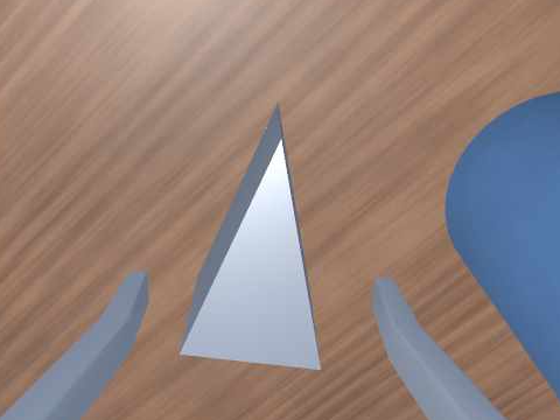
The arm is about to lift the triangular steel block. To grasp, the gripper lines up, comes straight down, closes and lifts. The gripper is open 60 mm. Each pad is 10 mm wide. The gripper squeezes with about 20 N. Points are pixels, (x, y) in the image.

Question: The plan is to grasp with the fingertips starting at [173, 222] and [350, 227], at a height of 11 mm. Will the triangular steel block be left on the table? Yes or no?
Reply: No
